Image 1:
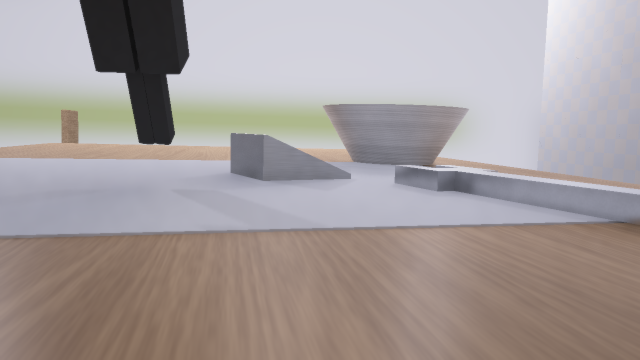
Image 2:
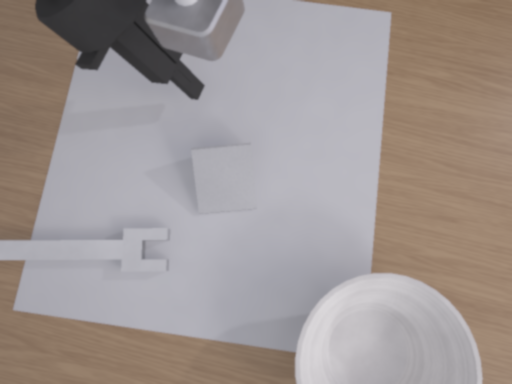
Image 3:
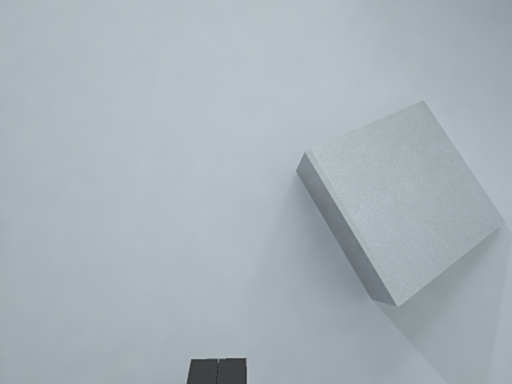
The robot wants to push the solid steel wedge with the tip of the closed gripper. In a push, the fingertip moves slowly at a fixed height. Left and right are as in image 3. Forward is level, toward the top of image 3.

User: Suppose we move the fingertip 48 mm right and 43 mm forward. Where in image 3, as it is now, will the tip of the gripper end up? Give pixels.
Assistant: (370, 223)

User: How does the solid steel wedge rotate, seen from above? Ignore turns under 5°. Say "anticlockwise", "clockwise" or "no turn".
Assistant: no turn

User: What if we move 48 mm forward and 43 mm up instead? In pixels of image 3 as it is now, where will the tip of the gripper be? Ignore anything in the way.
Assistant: (207, 176)

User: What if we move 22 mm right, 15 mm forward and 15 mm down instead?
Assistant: (286, 307)
